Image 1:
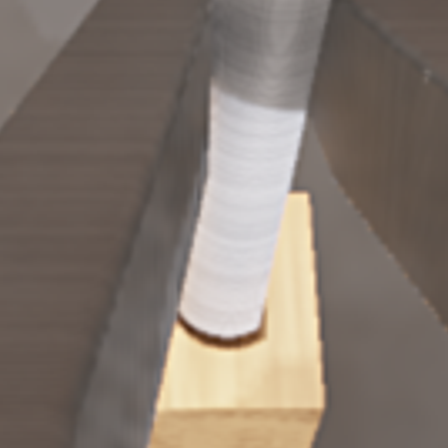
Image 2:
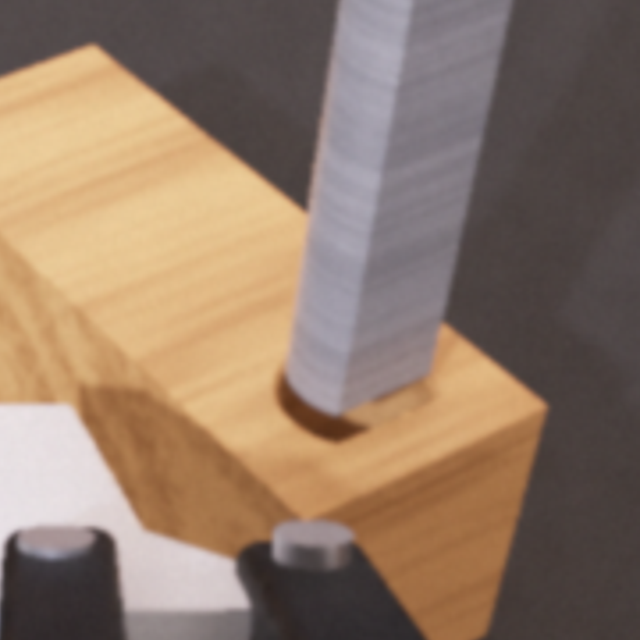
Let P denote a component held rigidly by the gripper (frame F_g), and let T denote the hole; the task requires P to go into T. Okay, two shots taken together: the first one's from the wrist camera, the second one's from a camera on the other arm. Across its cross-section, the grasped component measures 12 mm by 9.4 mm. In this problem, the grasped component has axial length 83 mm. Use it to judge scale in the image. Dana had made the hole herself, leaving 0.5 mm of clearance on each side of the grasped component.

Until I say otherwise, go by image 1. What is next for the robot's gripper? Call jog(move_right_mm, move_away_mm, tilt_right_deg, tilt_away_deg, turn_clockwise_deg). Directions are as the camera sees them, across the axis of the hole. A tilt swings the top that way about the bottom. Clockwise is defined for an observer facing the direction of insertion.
jog(0.3, 0.0, 0, 0, 0)
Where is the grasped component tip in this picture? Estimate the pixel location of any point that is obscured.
(224, 287)
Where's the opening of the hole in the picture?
(226, 292)
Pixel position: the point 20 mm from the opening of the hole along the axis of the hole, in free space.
(240, 213)
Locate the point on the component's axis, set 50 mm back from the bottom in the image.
(264, 49)
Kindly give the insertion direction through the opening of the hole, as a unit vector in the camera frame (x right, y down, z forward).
[0.00, 0.52, 0.85]
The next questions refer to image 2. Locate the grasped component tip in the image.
(356, 378)
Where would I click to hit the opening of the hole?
(356, 391)
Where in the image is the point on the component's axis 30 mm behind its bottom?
(413, 67)
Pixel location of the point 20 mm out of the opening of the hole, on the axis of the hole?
(391, 196)
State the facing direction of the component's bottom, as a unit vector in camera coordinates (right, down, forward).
[0.03, 0.70, 0.71]
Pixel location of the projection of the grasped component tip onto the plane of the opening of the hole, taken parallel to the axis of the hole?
(354, 389)
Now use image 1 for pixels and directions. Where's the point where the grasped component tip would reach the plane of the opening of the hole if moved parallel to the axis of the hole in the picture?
(223, 292)
